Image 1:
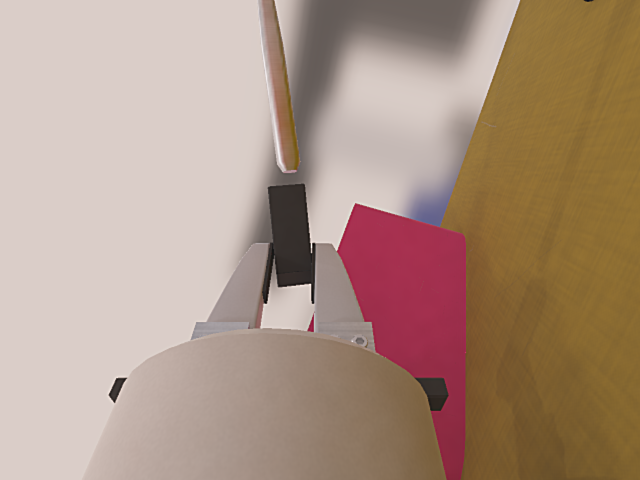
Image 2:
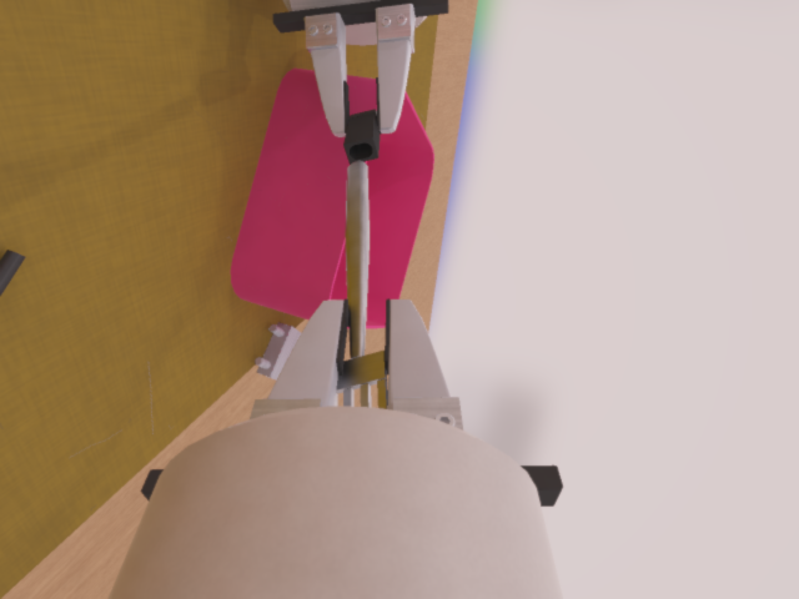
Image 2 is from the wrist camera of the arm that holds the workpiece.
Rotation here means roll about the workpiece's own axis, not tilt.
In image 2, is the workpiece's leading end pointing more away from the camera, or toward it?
Away
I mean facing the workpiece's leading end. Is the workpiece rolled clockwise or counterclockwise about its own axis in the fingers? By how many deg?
Clockwise, 19°
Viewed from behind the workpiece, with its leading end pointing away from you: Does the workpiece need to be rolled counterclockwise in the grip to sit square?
No
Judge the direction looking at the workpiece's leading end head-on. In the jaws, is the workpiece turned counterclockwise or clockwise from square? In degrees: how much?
Clockwise, 19°
